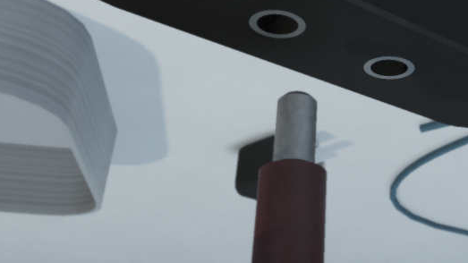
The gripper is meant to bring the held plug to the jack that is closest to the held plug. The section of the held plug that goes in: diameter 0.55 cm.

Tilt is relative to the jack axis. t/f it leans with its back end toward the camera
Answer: true
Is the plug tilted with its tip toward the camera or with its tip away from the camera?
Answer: It's tilted 4° with its tip away from the camera.
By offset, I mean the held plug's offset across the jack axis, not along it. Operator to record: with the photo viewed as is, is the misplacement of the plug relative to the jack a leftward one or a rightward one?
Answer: Rightward
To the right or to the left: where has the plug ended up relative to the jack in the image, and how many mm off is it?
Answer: To the right, 4 mm
